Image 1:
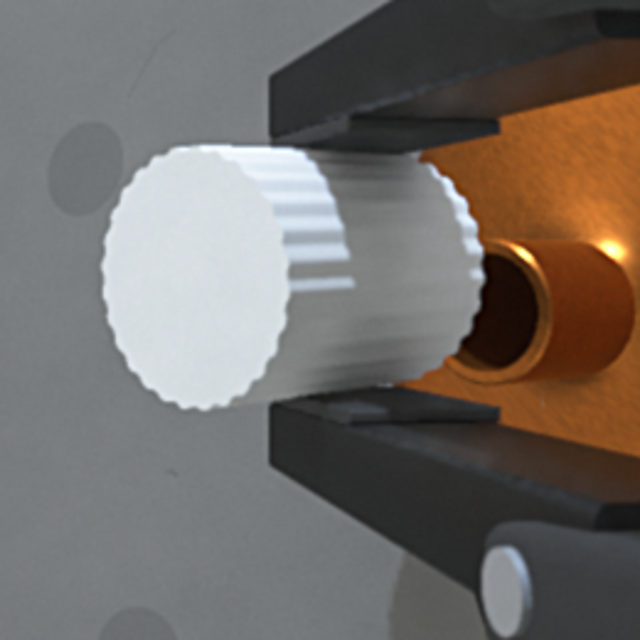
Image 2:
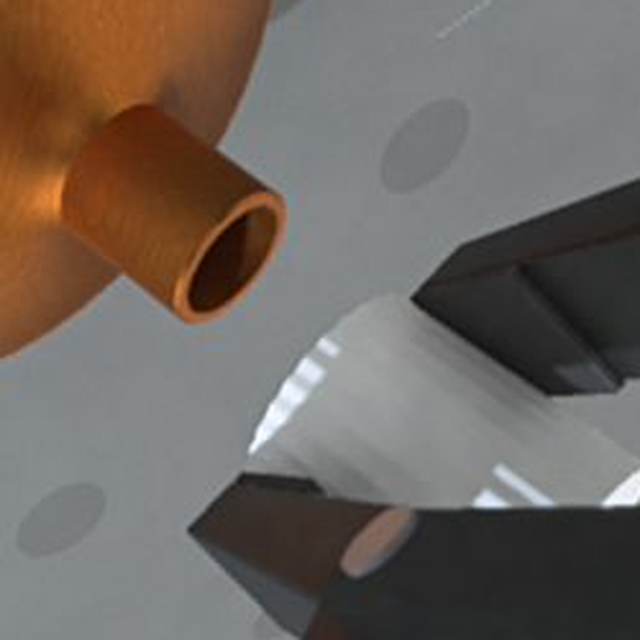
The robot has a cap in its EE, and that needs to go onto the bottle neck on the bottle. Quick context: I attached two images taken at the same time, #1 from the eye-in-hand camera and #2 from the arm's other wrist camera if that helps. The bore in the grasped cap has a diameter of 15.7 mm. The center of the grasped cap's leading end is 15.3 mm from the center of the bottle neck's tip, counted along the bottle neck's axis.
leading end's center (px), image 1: (383, 267)
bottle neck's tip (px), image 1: (485, 312)
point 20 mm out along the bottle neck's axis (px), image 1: (354, 316)
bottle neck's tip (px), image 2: (233, 260)
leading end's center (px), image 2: (326, 396)
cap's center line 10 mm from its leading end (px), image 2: (418, 463)
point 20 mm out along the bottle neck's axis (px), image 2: (401, 391)
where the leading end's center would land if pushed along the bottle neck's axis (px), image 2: (201, 295)
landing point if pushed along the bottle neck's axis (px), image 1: (481, 267)

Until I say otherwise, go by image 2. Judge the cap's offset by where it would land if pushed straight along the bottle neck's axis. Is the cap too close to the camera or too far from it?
Too close

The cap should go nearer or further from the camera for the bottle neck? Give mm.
Further, 0.7 mm.

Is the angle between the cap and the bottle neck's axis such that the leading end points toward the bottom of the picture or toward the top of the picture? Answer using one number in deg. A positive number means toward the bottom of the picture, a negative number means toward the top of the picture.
2

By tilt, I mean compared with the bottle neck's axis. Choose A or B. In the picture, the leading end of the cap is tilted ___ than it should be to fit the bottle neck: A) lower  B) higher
A

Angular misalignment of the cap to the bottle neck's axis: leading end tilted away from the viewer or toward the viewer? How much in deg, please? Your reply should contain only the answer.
0 degrees

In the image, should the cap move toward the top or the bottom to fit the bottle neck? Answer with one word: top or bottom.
top

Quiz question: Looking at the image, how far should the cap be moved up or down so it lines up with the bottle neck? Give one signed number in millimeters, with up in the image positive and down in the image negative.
+4.3 mm
